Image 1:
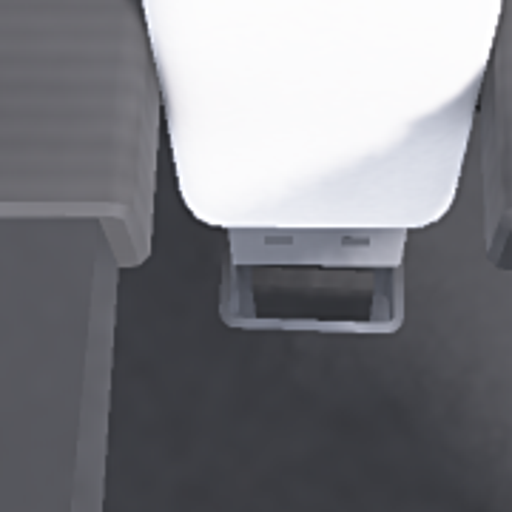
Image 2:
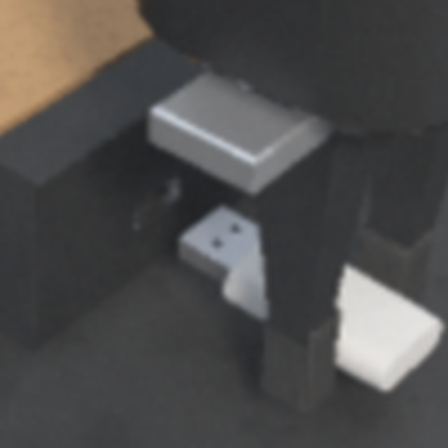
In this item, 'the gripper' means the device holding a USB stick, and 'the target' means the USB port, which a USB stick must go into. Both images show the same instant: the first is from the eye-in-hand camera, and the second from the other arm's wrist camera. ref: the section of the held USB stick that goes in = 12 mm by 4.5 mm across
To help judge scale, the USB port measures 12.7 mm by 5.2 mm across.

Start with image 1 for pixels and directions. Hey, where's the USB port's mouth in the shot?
(312,286)
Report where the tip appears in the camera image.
(316,235)
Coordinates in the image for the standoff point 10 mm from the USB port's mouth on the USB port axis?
(312,251)
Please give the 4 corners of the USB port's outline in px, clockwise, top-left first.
(233,250), (394,256), (393,323), (228,317)
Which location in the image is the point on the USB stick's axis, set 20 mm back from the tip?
(319,129)
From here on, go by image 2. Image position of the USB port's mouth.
(157,201)
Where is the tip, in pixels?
(199,230)
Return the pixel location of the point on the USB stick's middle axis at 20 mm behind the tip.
(290,284)
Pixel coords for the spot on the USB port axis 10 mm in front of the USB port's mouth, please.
(201,225)
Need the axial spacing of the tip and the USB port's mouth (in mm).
10.1
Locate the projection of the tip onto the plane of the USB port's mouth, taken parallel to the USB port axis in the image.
(156,207)
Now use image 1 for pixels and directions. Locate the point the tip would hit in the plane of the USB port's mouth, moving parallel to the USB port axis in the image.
(316,272)
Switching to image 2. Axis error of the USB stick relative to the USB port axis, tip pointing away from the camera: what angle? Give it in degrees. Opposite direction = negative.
-1
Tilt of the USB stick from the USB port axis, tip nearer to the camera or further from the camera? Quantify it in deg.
1 degree nearer
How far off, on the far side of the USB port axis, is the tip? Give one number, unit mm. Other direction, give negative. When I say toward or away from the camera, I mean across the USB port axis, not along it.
0.6
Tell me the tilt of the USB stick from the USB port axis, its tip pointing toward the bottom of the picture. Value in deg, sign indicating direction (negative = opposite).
-2
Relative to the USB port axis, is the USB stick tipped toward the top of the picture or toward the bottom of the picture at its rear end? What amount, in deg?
2 degrees down
